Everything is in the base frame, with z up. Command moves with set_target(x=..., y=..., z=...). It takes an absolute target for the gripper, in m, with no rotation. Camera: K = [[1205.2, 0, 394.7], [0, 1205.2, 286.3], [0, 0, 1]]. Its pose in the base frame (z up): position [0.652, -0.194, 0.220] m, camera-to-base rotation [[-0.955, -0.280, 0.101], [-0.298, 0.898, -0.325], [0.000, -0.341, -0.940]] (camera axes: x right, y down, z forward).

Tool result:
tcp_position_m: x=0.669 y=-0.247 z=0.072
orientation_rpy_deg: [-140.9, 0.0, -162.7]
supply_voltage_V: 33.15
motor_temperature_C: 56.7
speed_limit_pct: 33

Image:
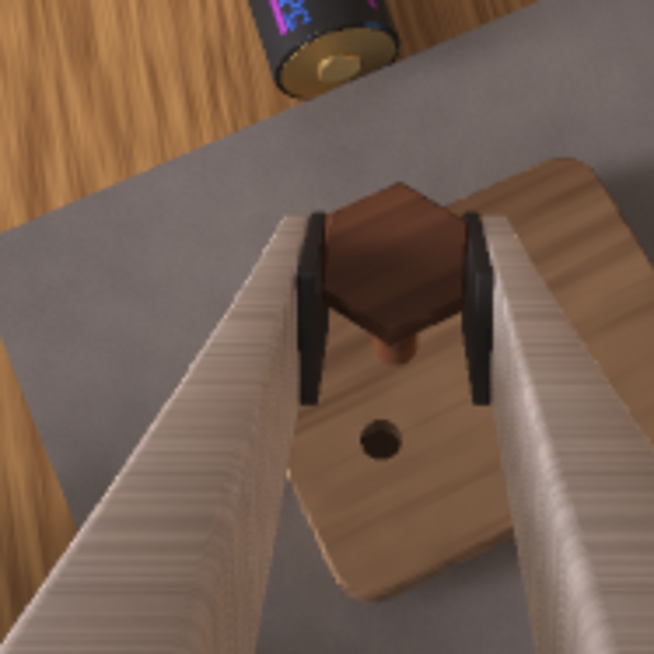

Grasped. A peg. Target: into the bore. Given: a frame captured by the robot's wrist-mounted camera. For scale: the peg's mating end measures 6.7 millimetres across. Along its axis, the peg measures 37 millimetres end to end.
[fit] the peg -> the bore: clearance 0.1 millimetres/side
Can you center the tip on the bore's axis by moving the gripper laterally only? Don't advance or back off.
set_target(x=0.669, y=-0.239, z=0.072)
